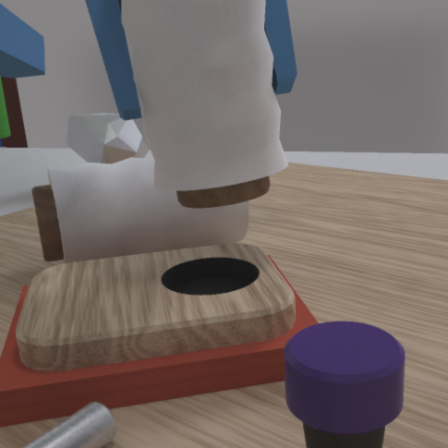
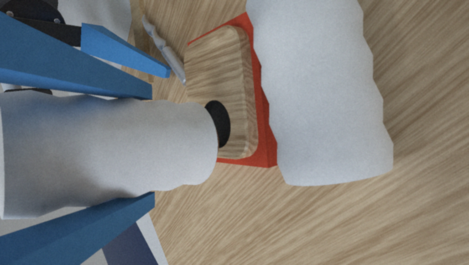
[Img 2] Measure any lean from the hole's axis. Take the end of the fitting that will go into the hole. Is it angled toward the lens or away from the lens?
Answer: Away from the lens
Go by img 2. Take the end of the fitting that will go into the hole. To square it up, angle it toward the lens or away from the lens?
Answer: Toward the lens
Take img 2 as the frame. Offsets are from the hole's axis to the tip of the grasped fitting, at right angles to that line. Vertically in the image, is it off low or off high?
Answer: Low
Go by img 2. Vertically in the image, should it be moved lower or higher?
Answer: Higher
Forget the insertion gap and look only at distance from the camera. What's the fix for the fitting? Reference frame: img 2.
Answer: Move it away from the camera.
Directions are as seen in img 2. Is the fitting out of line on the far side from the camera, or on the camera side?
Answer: On the camera side, 12 mm.
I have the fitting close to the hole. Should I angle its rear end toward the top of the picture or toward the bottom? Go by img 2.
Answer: Bottom
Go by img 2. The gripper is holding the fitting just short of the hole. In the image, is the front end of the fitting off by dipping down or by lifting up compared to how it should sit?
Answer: down
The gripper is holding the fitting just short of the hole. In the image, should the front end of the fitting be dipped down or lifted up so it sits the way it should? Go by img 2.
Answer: up
